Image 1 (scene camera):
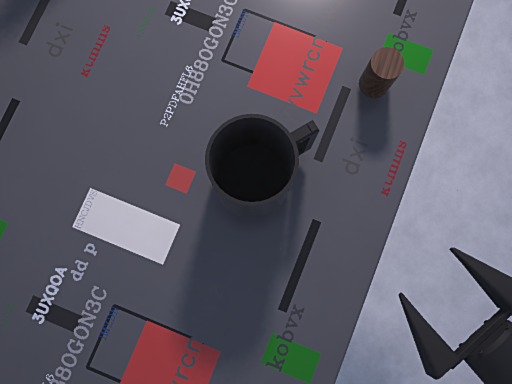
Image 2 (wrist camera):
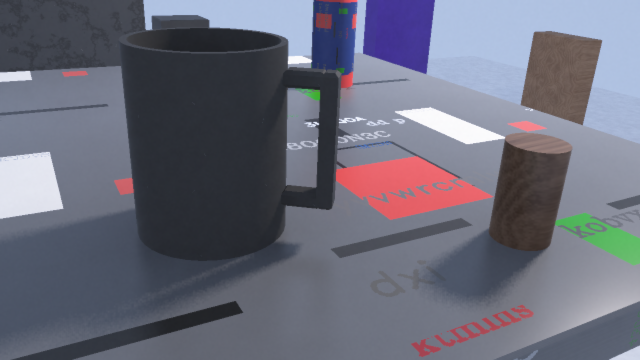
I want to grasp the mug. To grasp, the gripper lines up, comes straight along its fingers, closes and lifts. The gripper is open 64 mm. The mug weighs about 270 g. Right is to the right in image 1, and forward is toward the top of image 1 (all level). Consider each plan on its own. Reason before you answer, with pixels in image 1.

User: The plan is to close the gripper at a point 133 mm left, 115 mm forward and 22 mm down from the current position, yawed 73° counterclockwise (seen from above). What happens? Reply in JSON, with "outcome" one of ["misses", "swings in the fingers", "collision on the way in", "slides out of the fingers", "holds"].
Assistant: Open fingertips: (272, 131) and (297, 186)
Their height above the table: 32 mm
Way in: a finger hits the cylinder at (395, 78).
Answer: {"outcome": "collision on the way in"}

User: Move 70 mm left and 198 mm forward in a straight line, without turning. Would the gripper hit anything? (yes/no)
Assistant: Path of the gripper's tip: (425, 270) to (347, 74)
Height above the table: 54 mm to 54 mm
After 181 mm, a finger hits the cylinder at (384, 78).
Answer: yes
